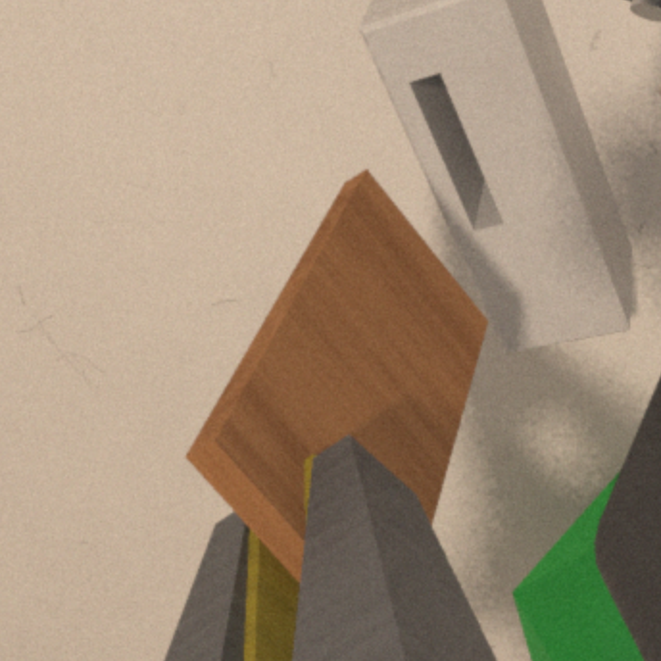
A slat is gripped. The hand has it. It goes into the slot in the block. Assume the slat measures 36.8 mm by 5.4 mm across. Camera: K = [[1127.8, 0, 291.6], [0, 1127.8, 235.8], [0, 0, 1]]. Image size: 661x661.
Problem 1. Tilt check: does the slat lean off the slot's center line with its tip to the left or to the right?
right
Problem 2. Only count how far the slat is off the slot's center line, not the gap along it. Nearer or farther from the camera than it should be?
nearer
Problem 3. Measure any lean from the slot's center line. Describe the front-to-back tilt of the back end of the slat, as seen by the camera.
Leaning toward the camera
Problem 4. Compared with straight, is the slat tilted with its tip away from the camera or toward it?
It's tilted with its tip away from the camera.
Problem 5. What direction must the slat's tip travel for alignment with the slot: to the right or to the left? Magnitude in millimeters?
2.7 mm right
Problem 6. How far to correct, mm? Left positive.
-2.7 mm
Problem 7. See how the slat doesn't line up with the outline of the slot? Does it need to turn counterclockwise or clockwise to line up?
clockwise
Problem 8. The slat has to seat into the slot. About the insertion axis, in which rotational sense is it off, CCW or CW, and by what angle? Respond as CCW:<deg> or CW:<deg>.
CCW:17
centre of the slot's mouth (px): (457, 155)
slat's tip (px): (417, 252)
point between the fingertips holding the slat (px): (314, 501)
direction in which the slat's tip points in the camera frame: [0.29, -0.48, 0.83]
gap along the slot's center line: 41.0 mm
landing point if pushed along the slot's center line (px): (448, 140)
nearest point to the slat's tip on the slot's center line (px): (428, 268)
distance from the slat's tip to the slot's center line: 4.0 mm
